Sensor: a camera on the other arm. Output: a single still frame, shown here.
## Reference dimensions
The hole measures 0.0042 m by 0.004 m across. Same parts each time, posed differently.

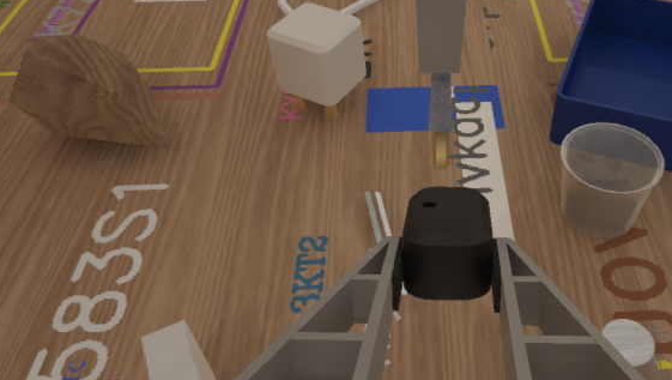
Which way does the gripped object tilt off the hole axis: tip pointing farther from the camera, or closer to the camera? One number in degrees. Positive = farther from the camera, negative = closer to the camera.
0.0

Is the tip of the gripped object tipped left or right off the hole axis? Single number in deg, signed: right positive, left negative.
0.0

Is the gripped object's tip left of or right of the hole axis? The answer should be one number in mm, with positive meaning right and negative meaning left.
+3

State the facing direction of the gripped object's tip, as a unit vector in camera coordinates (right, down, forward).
[-0.01, 0.95, 0.32]

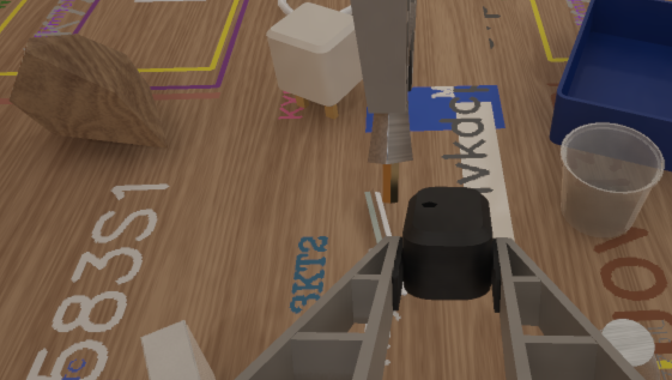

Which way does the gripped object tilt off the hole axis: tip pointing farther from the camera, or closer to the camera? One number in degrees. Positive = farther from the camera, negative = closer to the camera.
-11.2

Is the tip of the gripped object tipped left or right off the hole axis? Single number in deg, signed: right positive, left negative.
-1.8

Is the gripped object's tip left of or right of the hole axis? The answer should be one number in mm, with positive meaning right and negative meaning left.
-10

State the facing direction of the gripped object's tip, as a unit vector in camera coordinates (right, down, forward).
[-0.03, 0.99, 0.13]

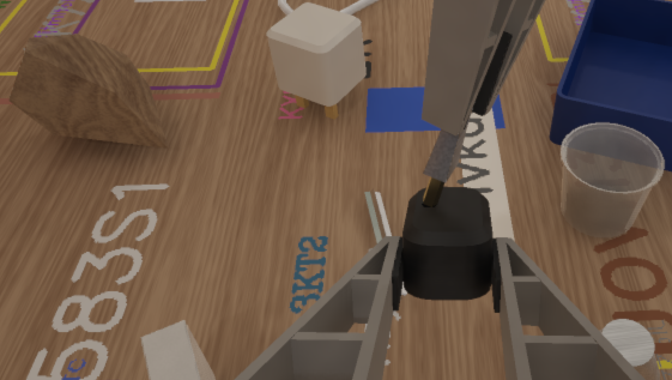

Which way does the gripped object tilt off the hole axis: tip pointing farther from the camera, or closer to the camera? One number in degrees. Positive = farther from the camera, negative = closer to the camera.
+11.5

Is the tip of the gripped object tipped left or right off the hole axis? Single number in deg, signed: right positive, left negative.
-15.7

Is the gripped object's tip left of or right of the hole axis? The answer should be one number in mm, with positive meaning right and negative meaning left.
0

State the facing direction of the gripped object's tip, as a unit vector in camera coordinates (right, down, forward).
[-0.29, 0.83, 0.48]

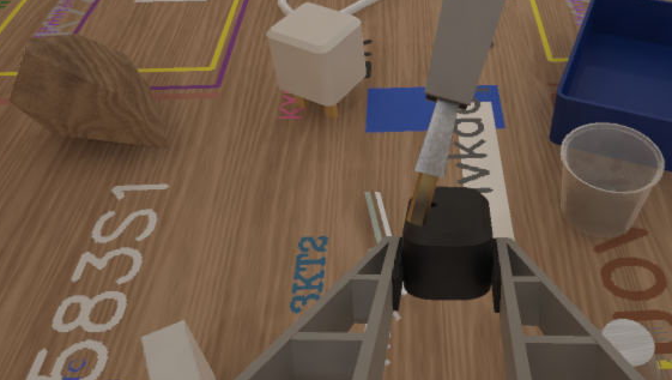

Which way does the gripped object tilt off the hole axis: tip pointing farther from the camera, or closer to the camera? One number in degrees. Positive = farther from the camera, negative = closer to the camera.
-16.0

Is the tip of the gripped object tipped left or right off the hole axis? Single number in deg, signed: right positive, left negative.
-15.2

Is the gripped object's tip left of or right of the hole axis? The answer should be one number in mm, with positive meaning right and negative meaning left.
-3

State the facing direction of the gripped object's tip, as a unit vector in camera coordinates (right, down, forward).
[-0.26, 0.97, 0.03]
